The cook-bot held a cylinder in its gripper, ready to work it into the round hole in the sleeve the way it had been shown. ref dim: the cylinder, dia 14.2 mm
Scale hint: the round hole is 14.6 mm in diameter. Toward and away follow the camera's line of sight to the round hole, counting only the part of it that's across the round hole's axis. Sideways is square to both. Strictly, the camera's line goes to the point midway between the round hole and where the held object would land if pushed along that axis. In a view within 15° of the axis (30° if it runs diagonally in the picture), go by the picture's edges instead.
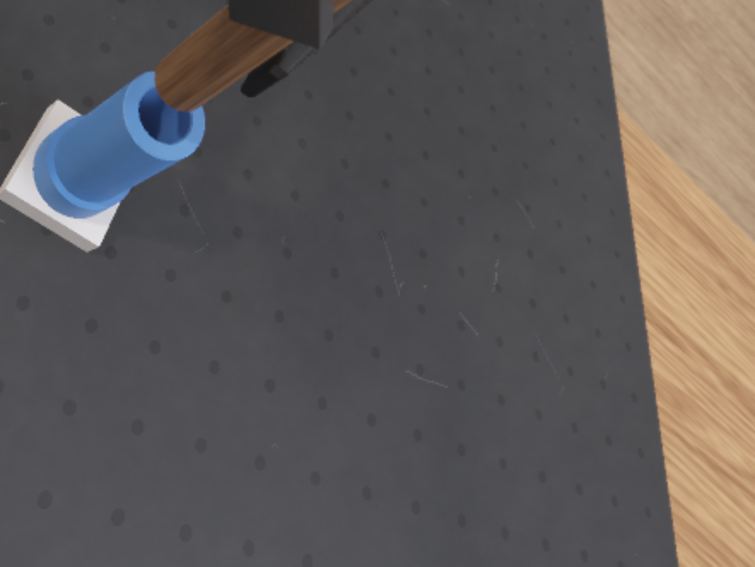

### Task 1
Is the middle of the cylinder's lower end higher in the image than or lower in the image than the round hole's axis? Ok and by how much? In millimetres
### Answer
higher, 4.1 mm

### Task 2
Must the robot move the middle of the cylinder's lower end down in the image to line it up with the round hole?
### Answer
yes

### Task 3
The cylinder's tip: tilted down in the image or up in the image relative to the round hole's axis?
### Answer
down

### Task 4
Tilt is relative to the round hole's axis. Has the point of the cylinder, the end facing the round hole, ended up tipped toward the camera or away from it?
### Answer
Away from it

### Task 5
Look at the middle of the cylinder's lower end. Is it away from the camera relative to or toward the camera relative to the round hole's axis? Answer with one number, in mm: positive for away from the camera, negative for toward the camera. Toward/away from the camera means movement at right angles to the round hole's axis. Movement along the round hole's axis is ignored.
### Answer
-1.4

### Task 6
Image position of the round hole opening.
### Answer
(166, 114)

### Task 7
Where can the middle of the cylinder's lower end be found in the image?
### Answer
(178, 85)

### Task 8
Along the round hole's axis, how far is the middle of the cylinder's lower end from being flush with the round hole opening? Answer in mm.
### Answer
12.3 mm

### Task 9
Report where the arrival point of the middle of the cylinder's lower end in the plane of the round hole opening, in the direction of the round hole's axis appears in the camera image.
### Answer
(153, 102)
